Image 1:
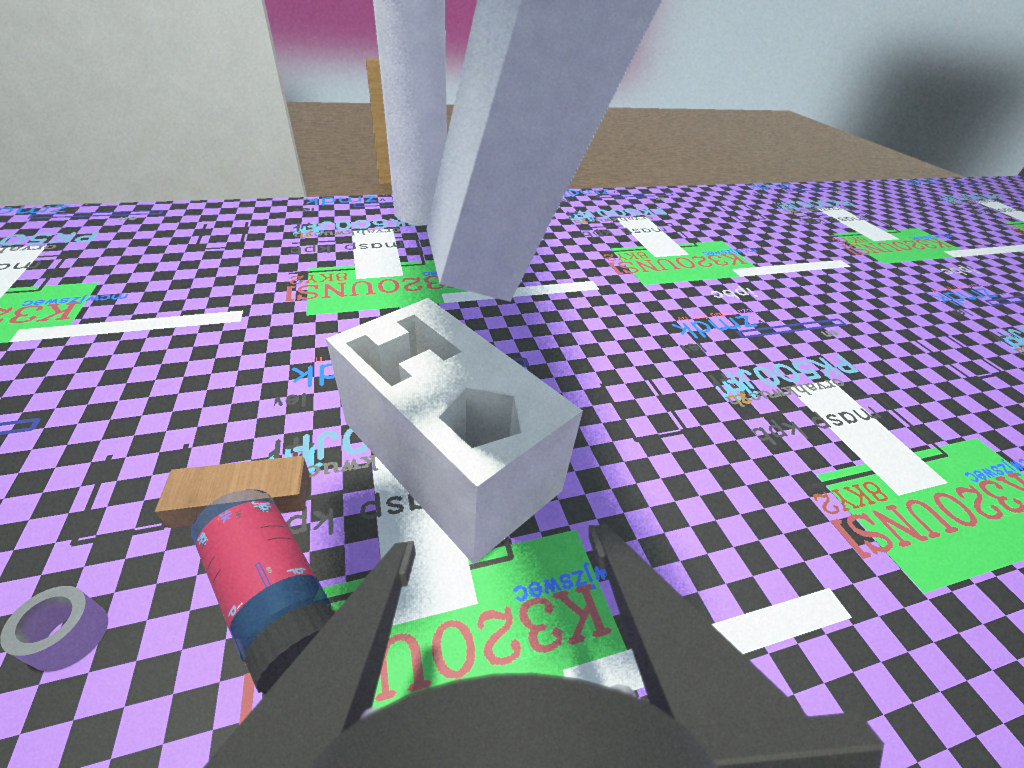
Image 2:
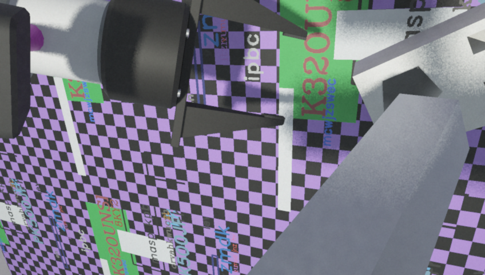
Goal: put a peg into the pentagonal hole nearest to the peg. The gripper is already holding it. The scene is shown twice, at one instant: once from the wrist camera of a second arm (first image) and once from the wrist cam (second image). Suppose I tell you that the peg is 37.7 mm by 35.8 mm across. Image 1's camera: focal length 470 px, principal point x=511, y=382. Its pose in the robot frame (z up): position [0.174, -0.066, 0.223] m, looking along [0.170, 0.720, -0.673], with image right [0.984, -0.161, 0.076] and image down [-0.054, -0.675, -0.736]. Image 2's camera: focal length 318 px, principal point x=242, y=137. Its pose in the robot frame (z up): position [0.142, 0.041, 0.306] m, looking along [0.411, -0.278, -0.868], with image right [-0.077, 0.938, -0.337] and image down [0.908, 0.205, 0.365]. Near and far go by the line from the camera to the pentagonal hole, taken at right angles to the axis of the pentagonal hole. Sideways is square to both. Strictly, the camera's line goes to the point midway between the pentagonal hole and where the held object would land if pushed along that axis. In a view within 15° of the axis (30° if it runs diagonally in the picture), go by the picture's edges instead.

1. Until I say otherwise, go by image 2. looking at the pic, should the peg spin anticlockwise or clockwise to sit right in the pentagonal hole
anticlockwise
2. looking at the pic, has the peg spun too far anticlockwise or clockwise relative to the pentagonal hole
clockwise
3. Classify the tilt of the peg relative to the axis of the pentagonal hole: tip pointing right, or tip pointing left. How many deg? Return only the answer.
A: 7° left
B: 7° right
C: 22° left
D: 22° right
D
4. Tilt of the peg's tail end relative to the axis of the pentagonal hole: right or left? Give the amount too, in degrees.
22° left
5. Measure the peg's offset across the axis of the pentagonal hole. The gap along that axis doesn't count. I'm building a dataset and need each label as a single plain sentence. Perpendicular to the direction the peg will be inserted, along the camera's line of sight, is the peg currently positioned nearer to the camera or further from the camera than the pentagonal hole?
It is positioned nearer to the camera.
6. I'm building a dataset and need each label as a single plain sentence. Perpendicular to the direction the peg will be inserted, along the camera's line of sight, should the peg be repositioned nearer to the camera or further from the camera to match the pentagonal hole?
It should be repositioned further from the camera.
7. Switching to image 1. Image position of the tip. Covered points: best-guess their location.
x=478, y=259
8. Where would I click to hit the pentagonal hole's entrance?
x=482, y=414
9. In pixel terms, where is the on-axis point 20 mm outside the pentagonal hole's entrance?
x=484, y=382
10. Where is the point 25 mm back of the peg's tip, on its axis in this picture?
x=500, y=200
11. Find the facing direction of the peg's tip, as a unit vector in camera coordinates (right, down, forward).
[-0.31, 0.48, 0.82]
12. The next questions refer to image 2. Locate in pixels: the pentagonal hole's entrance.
x=408, y=95
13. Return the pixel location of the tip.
x=424, y=127
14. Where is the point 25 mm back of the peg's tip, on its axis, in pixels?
x=408, y=153
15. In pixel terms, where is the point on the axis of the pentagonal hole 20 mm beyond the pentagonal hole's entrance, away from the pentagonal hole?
x=412, y=103
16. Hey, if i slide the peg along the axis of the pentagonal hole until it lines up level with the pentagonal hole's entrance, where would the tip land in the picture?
x=405, y=88
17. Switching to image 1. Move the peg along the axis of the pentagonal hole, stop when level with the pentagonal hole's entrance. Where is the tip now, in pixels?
x=473, y=420
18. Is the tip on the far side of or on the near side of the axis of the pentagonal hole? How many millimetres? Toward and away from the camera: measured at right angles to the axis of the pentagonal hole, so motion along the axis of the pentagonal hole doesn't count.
3.8 mm to the near side
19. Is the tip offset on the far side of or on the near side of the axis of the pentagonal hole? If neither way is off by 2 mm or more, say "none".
near side
